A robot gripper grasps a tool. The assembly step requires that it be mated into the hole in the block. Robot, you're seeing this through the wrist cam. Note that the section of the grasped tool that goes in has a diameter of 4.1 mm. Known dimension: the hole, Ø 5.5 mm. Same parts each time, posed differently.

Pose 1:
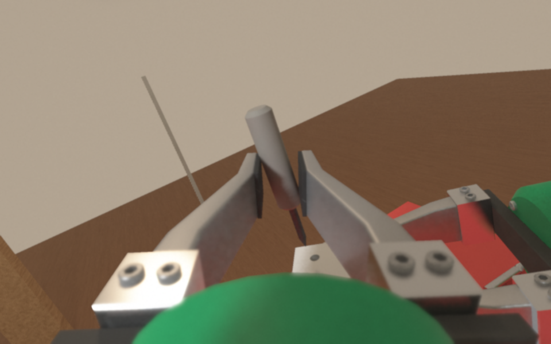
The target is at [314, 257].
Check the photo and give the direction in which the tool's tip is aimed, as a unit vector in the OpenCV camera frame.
[0.31, 0.87, 0.38]

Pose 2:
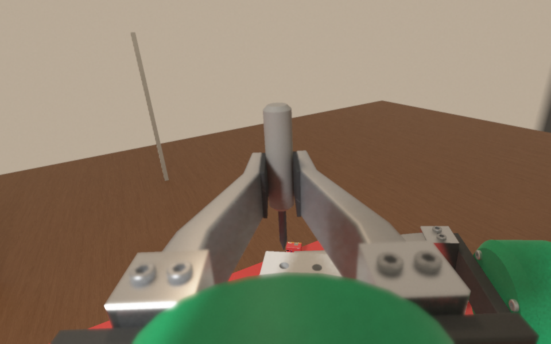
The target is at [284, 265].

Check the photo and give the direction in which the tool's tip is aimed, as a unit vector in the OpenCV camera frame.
[0.05, 0.92, 0.40]

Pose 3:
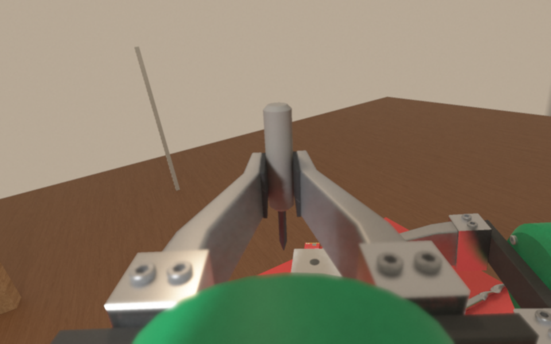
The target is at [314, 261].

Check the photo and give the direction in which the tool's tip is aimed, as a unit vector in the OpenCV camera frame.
[0.05, 0.92, 0.39]

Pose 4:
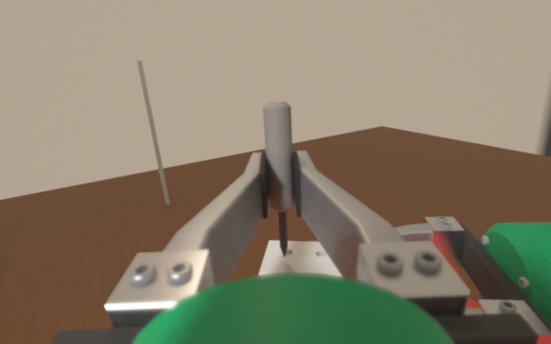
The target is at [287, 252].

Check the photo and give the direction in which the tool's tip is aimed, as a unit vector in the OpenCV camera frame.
[0.05, 0.97, 0.24]
